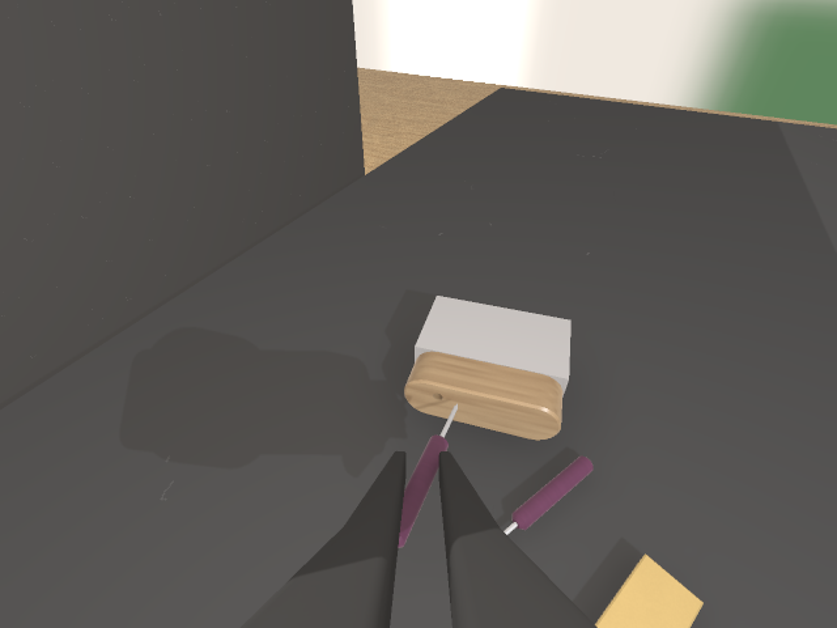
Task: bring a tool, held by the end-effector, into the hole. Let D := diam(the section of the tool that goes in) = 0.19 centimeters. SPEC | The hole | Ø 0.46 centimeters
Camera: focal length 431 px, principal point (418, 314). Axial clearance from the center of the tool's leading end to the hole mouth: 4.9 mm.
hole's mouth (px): (437, 396)
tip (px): (457, 403)
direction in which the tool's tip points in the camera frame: [0.38, -0.48, 0.79]
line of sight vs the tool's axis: 45°
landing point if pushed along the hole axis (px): (459, 395)
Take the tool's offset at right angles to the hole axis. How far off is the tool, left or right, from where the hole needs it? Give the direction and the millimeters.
9.4 mm right
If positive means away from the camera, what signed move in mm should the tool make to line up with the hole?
+5.7 mm
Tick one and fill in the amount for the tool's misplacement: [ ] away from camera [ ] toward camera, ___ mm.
Toward camera, 5.7 mm
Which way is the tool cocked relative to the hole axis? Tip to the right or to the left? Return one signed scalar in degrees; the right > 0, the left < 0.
7
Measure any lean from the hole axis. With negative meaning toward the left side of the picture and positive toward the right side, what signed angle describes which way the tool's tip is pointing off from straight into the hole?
+7°
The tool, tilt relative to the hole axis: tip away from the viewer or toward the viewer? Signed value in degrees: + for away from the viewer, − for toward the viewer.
7
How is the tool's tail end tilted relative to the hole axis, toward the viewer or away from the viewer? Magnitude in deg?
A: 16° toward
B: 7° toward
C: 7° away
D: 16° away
B
